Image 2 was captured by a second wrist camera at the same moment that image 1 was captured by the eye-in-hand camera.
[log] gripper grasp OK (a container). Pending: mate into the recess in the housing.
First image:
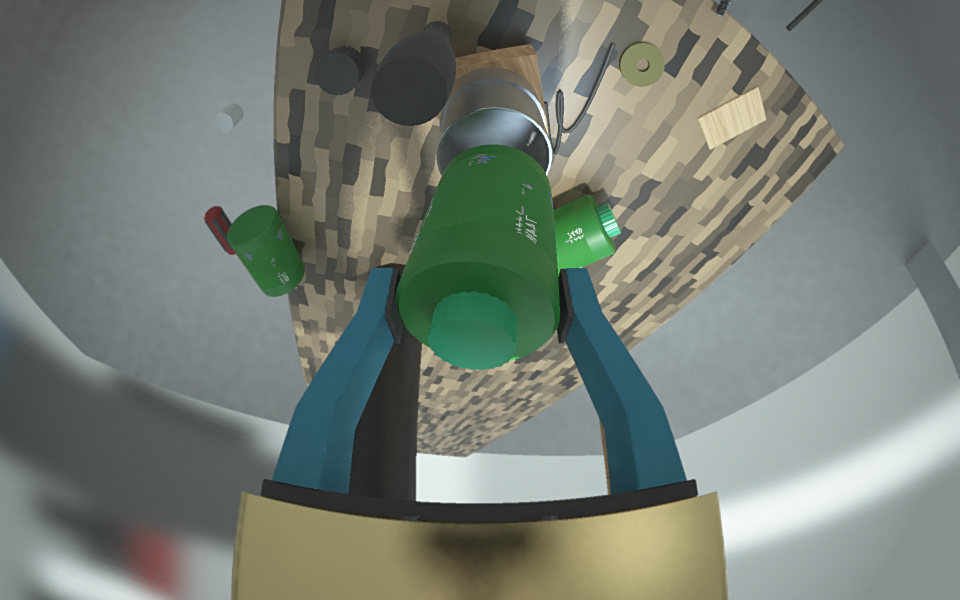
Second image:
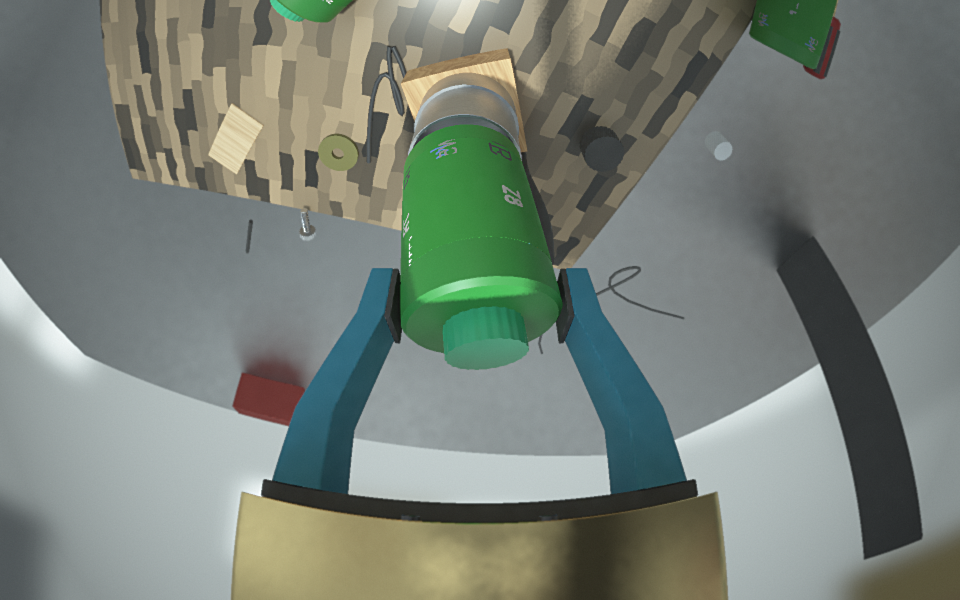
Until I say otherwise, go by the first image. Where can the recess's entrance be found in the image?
[494, 159]
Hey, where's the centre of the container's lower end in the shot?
[495, 194]
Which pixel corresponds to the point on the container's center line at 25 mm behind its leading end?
[491, 219]
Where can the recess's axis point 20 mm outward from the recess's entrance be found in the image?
[495, 179]
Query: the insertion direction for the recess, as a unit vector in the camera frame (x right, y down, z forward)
[0.00, -0.79, 0.61]
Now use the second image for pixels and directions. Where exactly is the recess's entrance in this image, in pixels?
[464, 165]
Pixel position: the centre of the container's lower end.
[462, 171]
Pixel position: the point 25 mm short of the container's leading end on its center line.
[467, 204]
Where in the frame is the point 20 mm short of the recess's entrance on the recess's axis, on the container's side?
[463, 185]
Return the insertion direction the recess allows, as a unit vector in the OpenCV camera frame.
[0.00, -0.79, 0.61]
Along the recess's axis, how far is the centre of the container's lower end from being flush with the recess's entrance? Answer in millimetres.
20.8 mm
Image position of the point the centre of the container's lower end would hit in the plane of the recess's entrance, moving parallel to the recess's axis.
[464, 151]
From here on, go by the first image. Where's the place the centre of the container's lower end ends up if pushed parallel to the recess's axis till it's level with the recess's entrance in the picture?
[494, 173]
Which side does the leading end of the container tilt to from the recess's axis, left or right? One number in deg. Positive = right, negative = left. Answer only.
6
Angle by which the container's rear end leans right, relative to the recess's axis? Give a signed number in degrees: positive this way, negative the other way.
-6
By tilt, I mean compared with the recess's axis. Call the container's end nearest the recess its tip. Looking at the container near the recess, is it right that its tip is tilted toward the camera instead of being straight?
No
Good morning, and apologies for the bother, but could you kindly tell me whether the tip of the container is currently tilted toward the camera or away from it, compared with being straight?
Away
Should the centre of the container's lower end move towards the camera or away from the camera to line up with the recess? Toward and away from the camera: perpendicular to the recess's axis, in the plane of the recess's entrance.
Towards
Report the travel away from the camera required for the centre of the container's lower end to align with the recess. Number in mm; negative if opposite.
-9.6
